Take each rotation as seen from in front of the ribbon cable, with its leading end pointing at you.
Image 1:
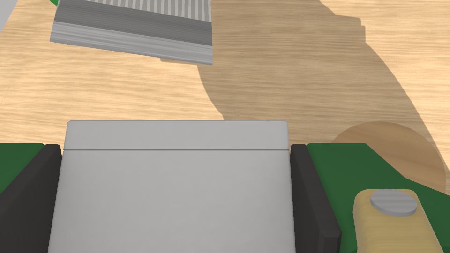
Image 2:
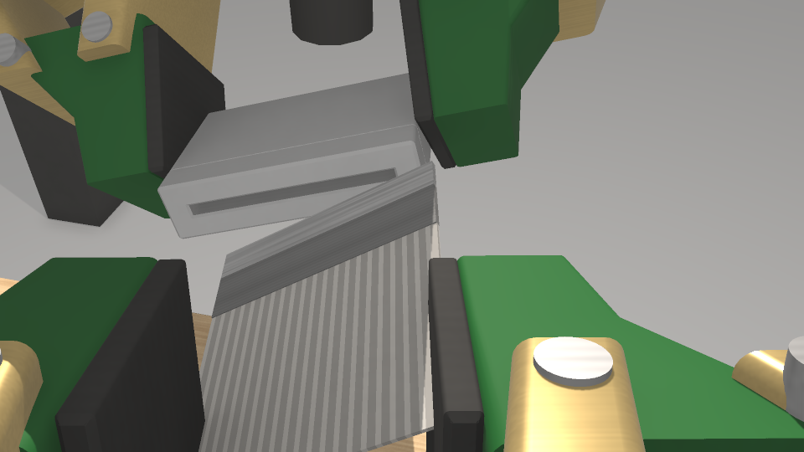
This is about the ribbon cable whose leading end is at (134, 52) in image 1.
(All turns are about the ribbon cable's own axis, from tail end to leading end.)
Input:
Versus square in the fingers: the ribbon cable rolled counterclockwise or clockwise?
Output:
Clockwise
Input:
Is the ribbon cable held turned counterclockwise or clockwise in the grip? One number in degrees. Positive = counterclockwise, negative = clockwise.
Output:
-29.4
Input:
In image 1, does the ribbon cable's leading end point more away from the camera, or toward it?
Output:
Toward
